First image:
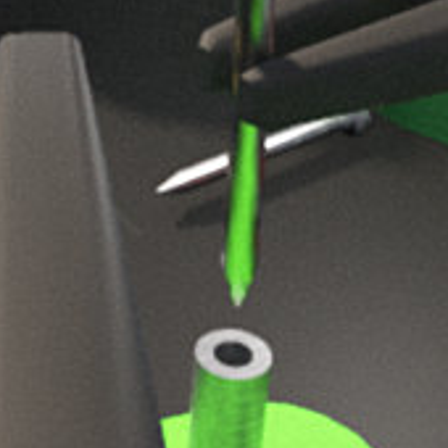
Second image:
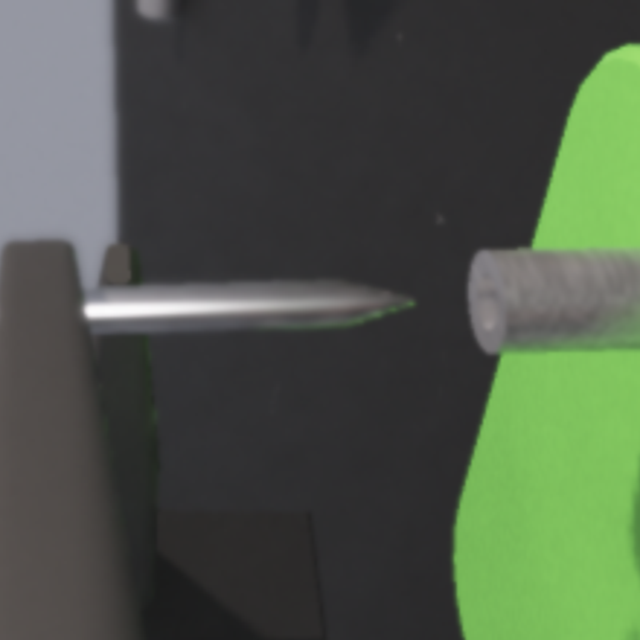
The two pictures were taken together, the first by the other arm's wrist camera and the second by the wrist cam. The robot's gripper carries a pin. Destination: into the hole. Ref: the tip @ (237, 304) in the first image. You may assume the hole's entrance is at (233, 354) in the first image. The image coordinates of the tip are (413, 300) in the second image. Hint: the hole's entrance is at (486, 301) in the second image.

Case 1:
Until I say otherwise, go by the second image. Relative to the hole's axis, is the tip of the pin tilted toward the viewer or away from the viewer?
toward

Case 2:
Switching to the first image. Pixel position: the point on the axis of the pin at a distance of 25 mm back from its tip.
(251, 63)

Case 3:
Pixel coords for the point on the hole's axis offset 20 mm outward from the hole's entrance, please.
(251, 155)

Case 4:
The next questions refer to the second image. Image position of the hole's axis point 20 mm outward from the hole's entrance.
(176, 309)

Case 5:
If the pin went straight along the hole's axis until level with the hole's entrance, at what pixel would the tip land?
(489, 299)

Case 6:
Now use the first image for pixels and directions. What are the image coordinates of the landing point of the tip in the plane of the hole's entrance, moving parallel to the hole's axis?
(233, 350)

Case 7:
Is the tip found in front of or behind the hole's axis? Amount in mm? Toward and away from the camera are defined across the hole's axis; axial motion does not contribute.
behind, 0.4 mm
